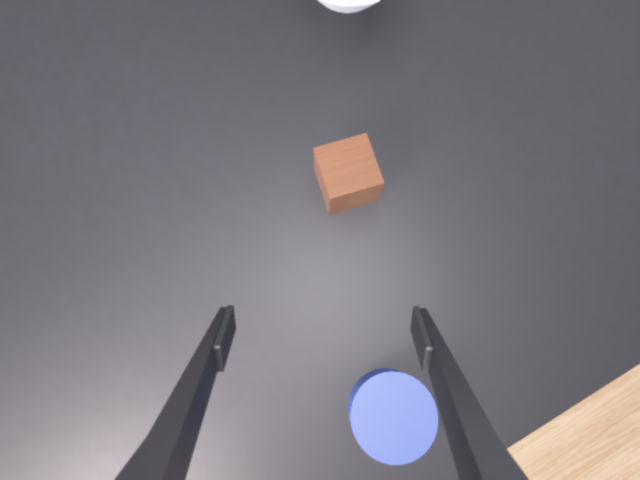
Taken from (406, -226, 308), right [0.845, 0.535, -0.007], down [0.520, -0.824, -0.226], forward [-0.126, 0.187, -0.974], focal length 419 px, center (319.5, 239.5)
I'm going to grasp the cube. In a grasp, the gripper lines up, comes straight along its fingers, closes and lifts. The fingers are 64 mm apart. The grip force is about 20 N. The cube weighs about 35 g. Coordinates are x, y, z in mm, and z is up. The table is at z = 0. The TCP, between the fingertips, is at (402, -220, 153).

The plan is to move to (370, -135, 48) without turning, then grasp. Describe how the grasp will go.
The fingers miss it, and close on air.
